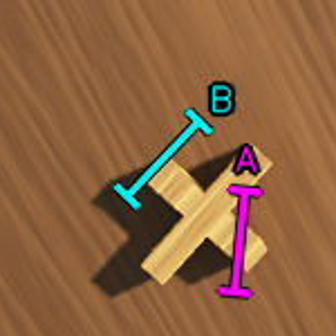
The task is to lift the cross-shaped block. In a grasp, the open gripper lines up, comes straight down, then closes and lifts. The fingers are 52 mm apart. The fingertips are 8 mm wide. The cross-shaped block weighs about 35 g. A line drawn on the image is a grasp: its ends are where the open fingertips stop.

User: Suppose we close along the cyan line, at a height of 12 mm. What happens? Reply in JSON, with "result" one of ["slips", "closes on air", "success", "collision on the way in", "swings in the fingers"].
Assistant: {"result": "success"}
